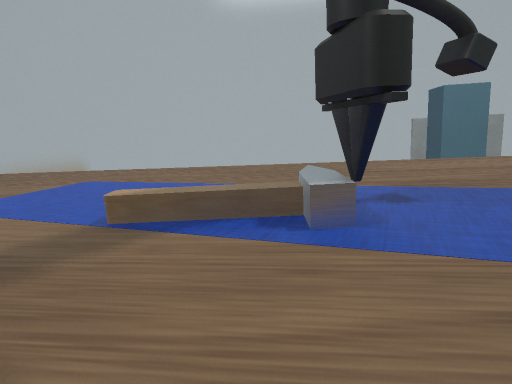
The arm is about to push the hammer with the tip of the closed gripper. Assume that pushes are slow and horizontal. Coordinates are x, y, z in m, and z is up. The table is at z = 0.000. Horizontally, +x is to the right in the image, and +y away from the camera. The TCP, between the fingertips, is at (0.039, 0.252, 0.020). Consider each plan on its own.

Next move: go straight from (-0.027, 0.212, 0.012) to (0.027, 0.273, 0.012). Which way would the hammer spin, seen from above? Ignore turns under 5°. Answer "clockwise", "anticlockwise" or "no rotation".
clockwise

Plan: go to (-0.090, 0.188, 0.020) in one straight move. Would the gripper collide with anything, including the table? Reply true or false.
true

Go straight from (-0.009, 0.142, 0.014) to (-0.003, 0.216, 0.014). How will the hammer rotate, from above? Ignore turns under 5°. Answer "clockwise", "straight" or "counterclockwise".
straight

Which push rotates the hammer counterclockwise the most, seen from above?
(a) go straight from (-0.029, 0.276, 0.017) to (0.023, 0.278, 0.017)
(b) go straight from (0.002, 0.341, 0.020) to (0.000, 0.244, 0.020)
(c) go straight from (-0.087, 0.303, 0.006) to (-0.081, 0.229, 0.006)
(c)

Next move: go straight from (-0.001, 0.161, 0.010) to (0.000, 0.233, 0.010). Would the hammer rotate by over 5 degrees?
No

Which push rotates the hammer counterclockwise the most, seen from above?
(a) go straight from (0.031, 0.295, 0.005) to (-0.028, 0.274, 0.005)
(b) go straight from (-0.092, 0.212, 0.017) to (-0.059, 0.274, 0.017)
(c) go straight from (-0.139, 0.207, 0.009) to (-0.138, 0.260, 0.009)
(a)

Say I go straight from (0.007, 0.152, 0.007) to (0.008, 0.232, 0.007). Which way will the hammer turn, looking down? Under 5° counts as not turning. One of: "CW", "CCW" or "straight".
CCW

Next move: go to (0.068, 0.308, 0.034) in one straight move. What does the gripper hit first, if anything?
Nothing

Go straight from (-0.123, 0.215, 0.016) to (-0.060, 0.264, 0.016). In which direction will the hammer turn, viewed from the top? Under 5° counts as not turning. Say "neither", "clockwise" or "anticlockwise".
clockwise

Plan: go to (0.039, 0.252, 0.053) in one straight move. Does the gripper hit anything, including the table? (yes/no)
no

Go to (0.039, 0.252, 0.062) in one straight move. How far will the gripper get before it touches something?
All the way
